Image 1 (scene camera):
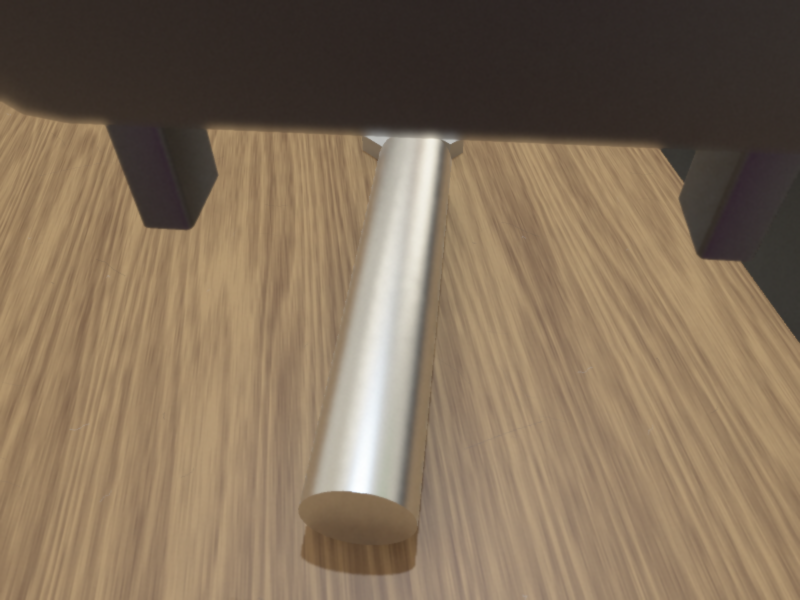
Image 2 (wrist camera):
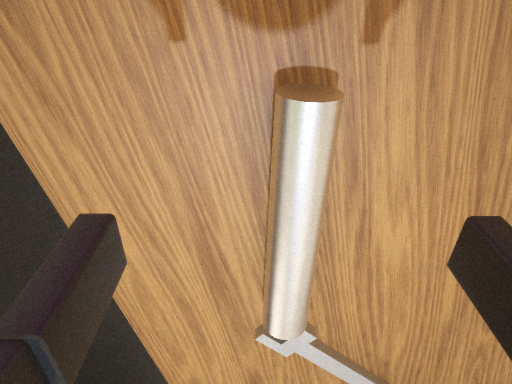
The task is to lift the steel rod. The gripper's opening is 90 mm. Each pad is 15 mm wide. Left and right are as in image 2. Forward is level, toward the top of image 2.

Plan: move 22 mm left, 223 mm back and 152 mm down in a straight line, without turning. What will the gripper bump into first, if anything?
The steel rod
